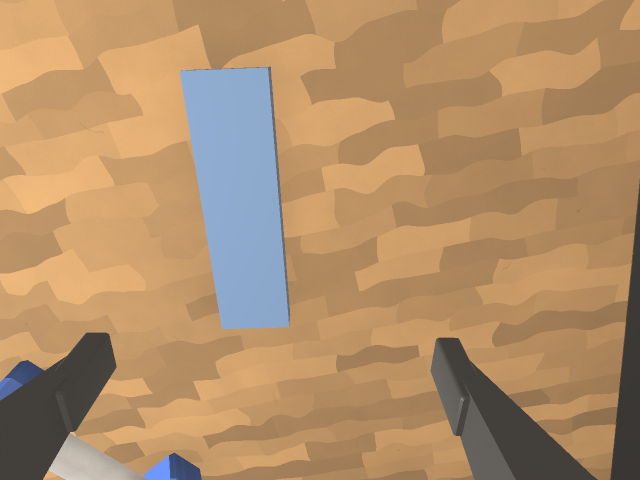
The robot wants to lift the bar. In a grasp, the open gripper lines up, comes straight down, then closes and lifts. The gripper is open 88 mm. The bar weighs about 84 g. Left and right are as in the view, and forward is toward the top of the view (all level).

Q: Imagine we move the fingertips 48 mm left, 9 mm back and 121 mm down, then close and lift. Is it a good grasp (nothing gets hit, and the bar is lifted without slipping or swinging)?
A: No.

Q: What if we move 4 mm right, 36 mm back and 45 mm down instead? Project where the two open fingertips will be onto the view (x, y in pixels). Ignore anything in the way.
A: (191, 347) and (404, 350)

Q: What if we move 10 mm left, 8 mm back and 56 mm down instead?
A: (155, 275) and (370, 278)

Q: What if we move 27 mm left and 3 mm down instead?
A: (21, 344) and (335, 349)

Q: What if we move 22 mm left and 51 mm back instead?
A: (77, 475) and (347, 478)

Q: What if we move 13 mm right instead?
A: (159, 349) and (477, 354)

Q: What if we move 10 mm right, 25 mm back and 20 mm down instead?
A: (185, 371) and (439, 374)
